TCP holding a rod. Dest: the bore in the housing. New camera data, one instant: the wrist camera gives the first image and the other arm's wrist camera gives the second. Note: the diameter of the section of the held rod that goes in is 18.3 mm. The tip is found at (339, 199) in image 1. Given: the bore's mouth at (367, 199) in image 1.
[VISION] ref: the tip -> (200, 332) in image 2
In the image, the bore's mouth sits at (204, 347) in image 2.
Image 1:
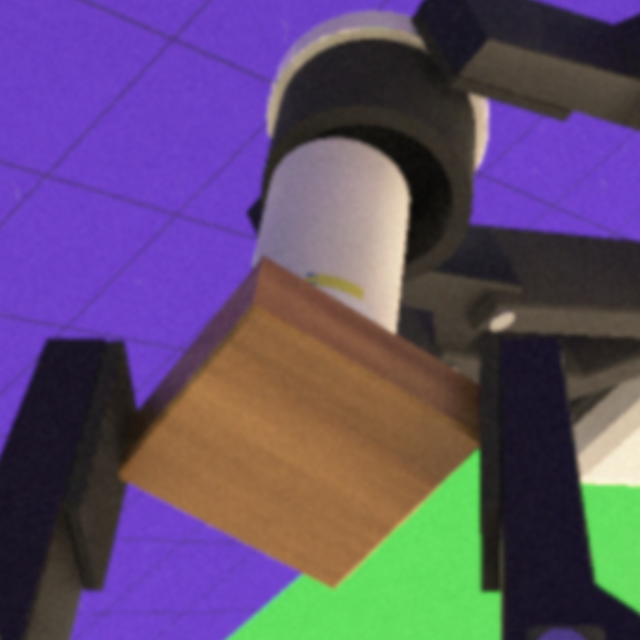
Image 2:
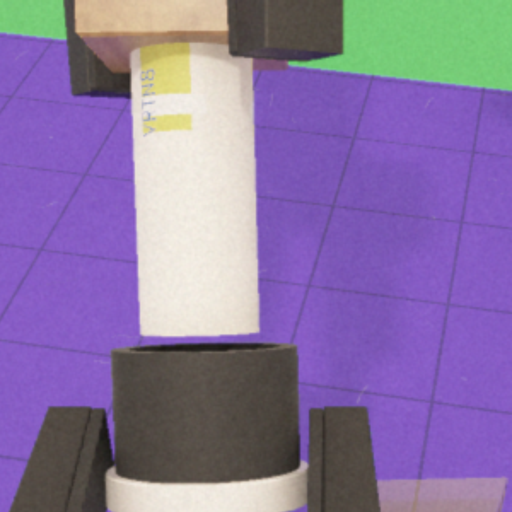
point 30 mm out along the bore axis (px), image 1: (347, 337)
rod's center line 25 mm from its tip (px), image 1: (320, 312)
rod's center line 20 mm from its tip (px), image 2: (196, 202)
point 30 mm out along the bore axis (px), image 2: (198, 147)
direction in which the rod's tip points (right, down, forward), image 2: [0.02, 0.99, 0.11]
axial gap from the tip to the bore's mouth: 2 mm
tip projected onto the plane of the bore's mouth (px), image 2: (200, 346)
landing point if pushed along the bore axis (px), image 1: (340, 190)

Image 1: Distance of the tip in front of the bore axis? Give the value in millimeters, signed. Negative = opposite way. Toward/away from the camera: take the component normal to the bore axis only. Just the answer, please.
+1

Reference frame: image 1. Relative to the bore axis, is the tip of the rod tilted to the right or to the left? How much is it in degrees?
0 degrees

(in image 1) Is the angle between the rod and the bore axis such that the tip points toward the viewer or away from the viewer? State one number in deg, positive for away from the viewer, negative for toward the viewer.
0

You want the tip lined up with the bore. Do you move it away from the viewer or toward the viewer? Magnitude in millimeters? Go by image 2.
4 mm toward

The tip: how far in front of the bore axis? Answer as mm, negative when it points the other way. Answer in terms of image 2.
-4
